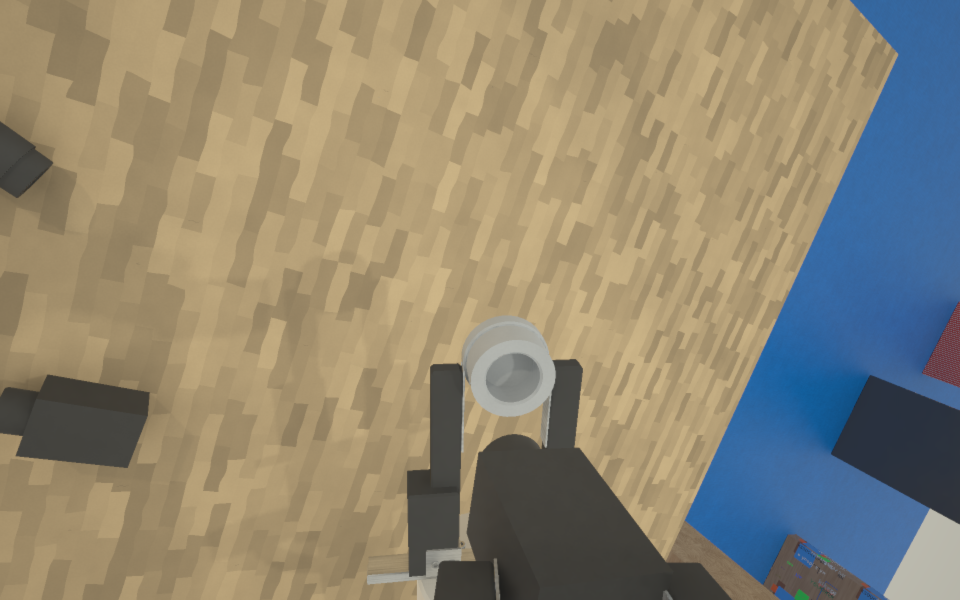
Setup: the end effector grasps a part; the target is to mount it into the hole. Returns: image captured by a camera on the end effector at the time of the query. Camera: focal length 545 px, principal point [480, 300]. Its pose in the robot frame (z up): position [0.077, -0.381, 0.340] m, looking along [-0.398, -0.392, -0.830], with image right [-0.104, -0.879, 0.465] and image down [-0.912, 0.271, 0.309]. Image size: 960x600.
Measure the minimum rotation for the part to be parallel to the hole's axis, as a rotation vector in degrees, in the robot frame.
[-7, 0, 0]

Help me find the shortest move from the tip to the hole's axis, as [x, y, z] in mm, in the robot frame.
[2.0, -11.1, 3.9]

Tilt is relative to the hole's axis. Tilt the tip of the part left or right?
Right

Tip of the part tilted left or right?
Left

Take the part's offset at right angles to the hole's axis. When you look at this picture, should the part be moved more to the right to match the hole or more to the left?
right

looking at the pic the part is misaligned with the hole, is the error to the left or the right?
to the left

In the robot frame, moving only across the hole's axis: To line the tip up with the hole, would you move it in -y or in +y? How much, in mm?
-y, 11.1 mm

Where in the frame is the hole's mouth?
[513, 379]

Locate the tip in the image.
[508, 462]

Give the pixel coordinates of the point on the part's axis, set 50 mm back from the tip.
[571, 581]

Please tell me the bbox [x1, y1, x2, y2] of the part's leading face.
[476, 434, 539, 490]

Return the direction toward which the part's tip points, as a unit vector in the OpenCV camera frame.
[-0.26, -0.32, 0.91]

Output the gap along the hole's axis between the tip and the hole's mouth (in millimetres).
50.1 mm

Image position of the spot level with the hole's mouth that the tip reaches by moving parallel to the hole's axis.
[486, 388]
